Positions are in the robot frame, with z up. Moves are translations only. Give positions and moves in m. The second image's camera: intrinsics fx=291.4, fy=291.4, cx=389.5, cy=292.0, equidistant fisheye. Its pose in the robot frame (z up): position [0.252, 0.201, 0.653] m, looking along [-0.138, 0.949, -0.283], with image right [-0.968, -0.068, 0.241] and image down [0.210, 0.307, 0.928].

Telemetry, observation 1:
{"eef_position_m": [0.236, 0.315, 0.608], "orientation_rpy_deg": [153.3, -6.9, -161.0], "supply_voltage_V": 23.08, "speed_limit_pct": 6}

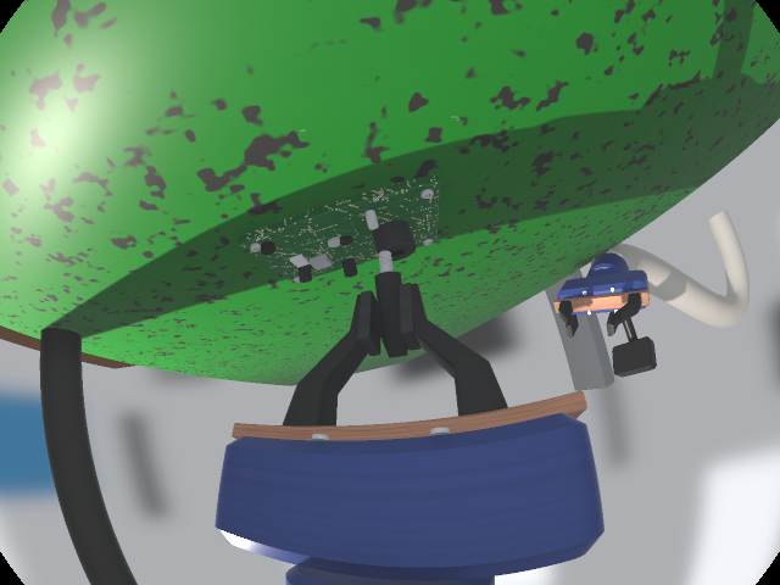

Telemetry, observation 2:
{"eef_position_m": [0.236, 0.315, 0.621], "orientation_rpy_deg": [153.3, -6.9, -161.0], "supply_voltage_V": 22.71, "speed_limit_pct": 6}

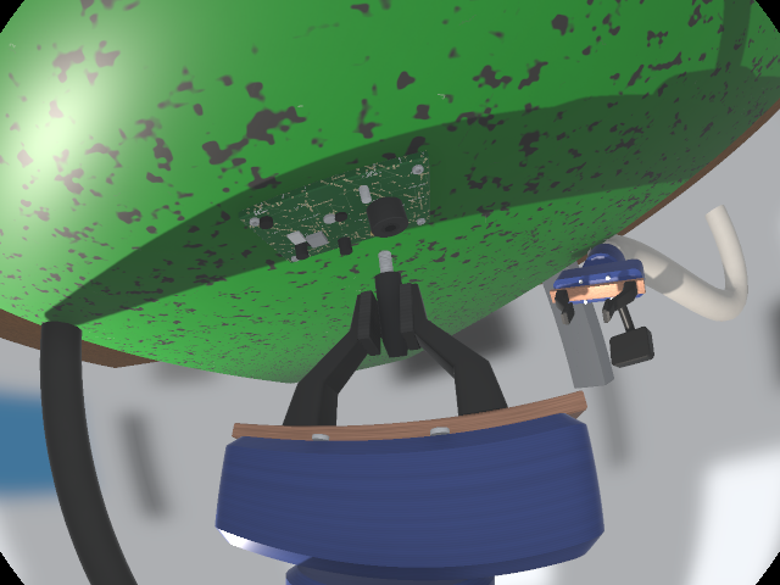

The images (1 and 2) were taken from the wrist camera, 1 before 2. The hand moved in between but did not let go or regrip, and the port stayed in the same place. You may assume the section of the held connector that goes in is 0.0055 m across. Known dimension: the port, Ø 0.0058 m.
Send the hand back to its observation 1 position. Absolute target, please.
[0.236, 0.315, 0.608]

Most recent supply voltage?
22.71 V
